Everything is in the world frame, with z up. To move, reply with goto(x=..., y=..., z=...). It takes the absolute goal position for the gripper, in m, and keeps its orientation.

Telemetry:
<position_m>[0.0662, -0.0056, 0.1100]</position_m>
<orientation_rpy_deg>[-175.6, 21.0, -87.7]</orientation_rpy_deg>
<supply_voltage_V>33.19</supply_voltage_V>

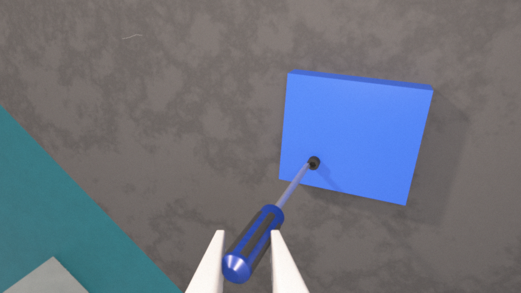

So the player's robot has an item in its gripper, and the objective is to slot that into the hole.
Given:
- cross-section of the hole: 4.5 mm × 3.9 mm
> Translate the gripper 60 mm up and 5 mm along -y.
goto(x=0.0662, y=-0.0106, z=0.1700)
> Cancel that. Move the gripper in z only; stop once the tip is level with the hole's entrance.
goto(x=0.0662, y=-0.0056, z=0.1076)
